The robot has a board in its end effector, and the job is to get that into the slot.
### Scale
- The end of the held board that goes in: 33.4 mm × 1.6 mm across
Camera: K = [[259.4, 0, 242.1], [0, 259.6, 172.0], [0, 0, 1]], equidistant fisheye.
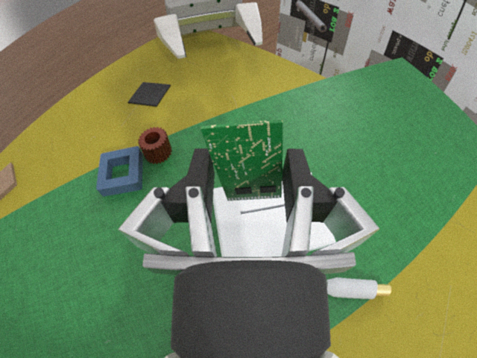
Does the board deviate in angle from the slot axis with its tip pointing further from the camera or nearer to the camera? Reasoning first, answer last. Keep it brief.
Tip at [254, 198]
50 mm back along its center line: [245, 149]
If it were straight, that would be at [258, 147]
The difference has a component of 2.3 px nearer to the camera
At about 1.74 px/mm, that's 2.3 / 1.74 = 1.3 mm
Its back end leans asin(1.3 / 50) = 1° that way, so its tip points further from the camera
Final answer: further
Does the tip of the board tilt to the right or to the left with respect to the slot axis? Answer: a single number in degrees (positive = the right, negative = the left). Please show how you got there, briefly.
Tip at [254, 198]
50 mm back along its center line: [245, 149]
If it were straight, that would be at [258, 147]
The difference has a component of 13.0 px to the left
At about 2.21 px/mm, that's 13.0 / 2.21 = 5.9 mm
Its back end leans asin(5.9 / 50) = 7° that way, so its tip points to the right
Final answer: 7
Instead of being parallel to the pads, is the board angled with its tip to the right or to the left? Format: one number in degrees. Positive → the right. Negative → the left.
7
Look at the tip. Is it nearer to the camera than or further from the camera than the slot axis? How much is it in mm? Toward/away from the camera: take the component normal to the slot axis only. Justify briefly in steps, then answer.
Tip at [254, 198], slot at [263, 208]
Gap along the axis ≈ 32.6 mm
Pushed straight in, it lands at [252, 218]
Its miss has a component of 11.3 px nearer to the camera
Scale that way ≈ 1.24 px/mm
Offset = 11.3 / 1.24 = 9.1 mm
Final answer: nearer, 9.1 mm
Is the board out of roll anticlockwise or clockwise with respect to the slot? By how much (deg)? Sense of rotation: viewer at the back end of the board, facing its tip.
clockwise, 11°
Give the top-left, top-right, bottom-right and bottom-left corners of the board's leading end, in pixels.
[227, 198], [281, 195], [281, 198], [227, 201]
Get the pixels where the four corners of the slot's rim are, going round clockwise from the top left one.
[240, 211], [284, 203], [285, 206], [240, 214]
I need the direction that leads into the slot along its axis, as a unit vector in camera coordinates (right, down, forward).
[0.00, 0.54, 0.84]
